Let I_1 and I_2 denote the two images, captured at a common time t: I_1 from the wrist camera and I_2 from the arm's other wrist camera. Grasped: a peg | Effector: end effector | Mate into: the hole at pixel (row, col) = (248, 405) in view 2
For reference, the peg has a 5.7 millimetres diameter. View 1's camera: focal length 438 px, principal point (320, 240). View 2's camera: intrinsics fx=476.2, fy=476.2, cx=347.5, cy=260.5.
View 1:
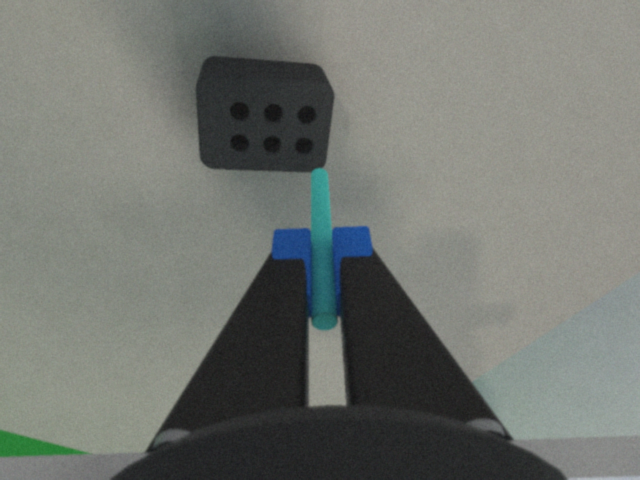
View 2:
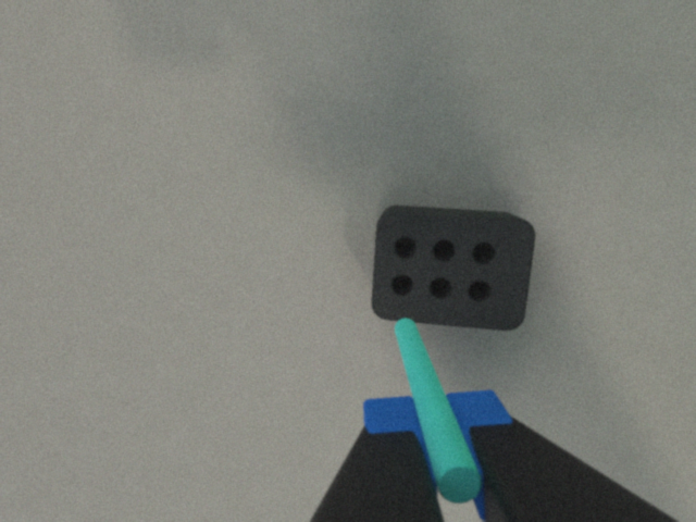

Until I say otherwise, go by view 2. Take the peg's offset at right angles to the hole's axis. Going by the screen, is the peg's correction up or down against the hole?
The correction is up on the screen.
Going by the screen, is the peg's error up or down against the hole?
The error is down on the screen.
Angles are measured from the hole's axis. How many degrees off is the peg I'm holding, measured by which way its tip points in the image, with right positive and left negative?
-6°
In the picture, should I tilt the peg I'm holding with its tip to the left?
No
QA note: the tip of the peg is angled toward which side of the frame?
Left
